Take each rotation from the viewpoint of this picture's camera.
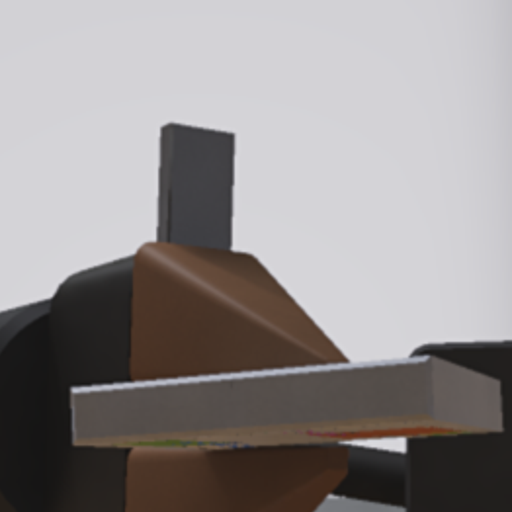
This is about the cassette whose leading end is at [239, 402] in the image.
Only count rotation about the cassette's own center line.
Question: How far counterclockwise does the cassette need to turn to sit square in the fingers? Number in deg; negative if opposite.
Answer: -5
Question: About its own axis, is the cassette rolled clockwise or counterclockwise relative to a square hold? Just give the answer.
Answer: Counterclockwise
